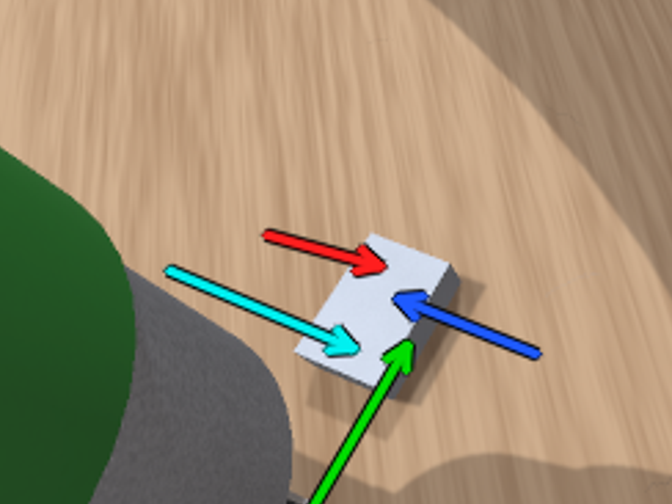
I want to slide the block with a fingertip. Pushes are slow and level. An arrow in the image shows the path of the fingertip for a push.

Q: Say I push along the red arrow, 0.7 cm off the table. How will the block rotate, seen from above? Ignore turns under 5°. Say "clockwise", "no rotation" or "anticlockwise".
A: clockwise
